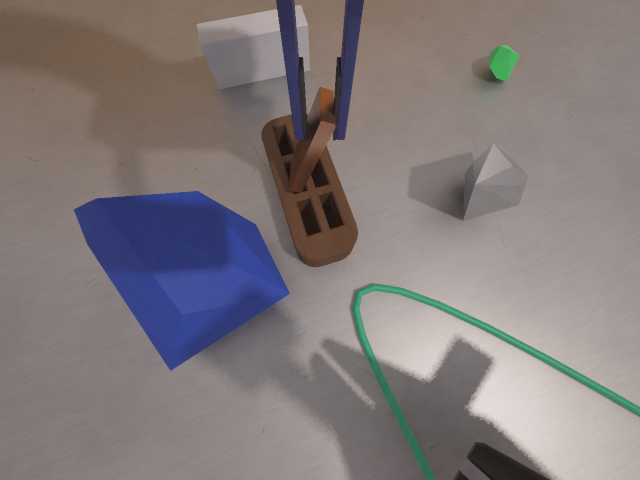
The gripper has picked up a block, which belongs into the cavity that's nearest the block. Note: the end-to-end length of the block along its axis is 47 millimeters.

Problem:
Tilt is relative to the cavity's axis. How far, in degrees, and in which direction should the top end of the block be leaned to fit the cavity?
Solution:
20.3° to the left

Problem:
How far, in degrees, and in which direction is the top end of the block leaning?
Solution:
20.3° to the right

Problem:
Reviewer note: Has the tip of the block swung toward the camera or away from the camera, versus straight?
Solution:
The tip has swung 2.2° toward the camera.

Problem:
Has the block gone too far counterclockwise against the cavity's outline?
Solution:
No

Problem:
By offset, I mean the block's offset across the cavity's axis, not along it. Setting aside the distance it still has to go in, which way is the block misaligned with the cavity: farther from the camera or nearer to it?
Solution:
Nearer

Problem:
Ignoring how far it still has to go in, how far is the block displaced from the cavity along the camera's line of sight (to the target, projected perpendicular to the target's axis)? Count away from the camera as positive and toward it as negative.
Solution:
-2.7 mm

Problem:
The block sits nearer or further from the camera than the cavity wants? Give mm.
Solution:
Nearer, 2.7 mm.
